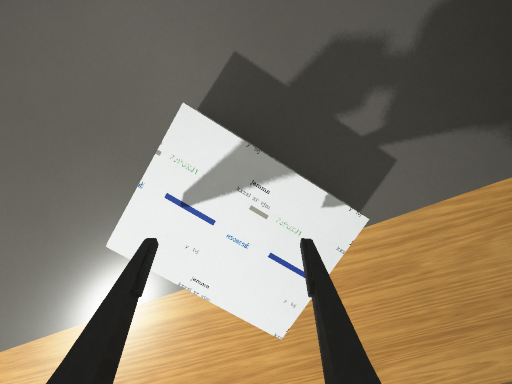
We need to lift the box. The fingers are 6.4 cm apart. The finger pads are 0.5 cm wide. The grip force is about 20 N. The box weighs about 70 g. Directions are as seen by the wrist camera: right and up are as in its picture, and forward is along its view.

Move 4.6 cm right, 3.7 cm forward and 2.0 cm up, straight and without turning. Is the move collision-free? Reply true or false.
false
